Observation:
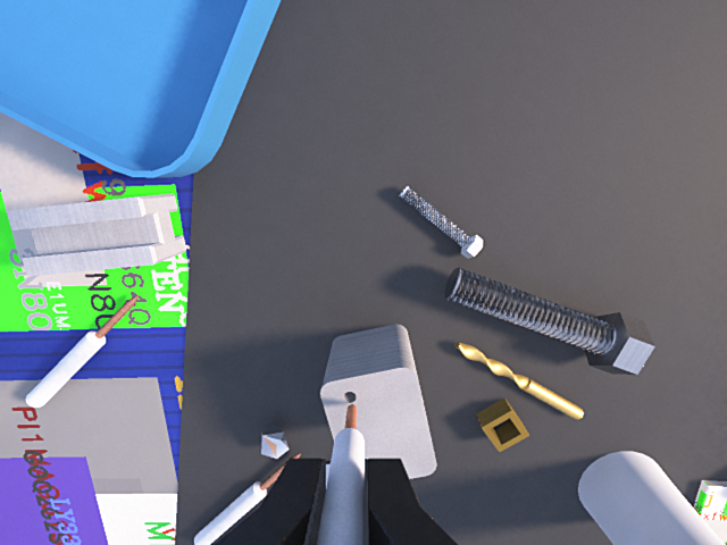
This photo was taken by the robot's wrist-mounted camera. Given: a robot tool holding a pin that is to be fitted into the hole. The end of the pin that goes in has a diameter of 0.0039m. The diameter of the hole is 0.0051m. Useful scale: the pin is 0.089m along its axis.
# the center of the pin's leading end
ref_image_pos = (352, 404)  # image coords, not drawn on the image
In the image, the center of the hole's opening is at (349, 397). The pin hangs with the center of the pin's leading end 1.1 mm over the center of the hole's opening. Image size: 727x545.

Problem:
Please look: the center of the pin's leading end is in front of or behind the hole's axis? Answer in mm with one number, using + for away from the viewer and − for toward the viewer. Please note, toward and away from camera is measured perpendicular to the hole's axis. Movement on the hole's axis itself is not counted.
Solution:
2.3

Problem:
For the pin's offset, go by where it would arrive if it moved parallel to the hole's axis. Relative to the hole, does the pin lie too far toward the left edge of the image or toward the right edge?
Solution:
It lies too far toward the right edge.

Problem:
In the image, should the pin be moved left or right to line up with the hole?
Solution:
Left

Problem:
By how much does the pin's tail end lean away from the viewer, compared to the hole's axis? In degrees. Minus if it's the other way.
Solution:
-14

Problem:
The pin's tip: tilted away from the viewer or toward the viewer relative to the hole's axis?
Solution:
Away

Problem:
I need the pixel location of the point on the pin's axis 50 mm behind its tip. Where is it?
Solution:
(346, 469)

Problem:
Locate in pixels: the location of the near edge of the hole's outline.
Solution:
(350, 391)

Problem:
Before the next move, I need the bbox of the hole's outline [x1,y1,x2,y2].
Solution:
[343, 391, 356, 402]

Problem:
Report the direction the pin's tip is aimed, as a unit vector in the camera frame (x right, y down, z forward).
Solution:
[0.00, 0.00, 1.00]

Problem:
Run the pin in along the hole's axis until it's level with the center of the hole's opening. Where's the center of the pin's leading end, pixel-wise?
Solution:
(352, 402)
